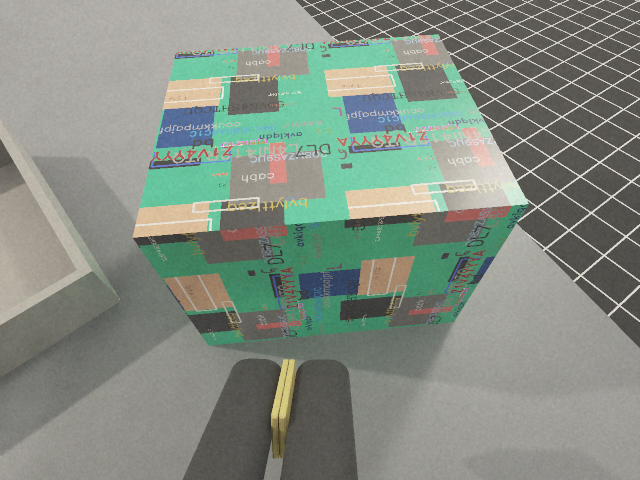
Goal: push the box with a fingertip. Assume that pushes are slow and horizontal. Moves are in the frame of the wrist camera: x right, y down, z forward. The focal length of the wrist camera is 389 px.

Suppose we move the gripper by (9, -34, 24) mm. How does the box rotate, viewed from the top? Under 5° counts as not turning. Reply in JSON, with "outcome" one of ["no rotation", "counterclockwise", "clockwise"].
{"outcome": "no rotation"}

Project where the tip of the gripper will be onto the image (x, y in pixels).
(323, 239)
